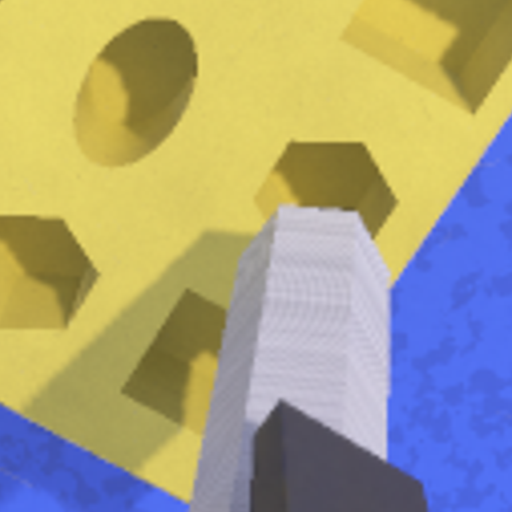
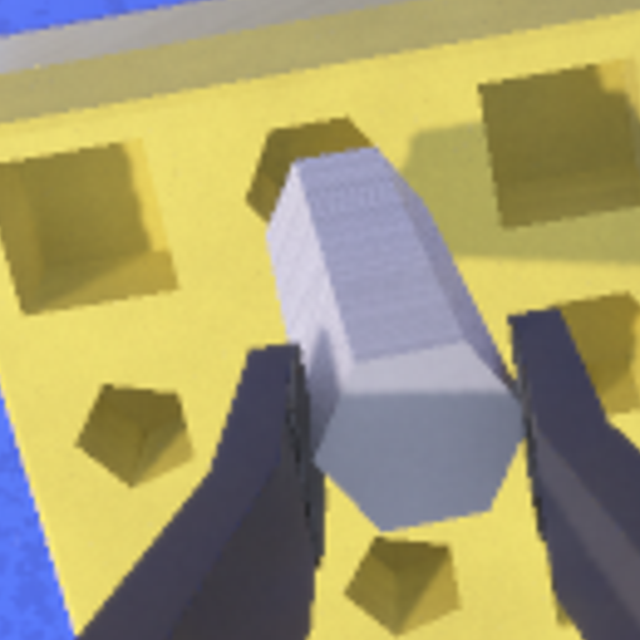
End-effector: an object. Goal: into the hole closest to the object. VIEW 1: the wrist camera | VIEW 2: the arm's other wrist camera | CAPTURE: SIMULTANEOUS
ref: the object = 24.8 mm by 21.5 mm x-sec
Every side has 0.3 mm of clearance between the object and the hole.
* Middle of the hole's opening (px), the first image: [325, 200]
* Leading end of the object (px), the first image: [314, 264]
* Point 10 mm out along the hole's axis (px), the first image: [326, 226]
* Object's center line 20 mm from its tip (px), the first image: [305, 341]
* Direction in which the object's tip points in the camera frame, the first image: [0.13, -0.38, 0.91]
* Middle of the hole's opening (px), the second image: [322, 187]
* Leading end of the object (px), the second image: [346, 219]
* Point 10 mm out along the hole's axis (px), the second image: [319, 209]
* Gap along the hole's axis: 0.017 m
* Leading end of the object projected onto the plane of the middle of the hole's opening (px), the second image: [348, 183]
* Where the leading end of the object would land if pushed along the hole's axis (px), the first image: [312, 220]
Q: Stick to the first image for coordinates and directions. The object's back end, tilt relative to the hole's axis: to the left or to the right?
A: Left
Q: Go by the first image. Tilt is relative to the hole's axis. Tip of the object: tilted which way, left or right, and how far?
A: 5° to the right
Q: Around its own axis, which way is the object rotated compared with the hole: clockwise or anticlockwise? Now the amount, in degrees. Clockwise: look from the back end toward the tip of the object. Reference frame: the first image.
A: 2° clockwise
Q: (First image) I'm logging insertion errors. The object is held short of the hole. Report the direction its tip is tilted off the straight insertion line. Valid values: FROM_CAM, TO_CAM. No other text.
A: TO_CAM
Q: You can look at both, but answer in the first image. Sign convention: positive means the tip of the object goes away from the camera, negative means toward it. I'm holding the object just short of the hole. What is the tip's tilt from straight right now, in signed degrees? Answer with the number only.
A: -6
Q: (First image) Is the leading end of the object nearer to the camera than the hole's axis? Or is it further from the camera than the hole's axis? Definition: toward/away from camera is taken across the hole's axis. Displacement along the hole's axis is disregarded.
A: Further
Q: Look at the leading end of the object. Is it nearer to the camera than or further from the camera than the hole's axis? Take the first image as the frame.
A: Further
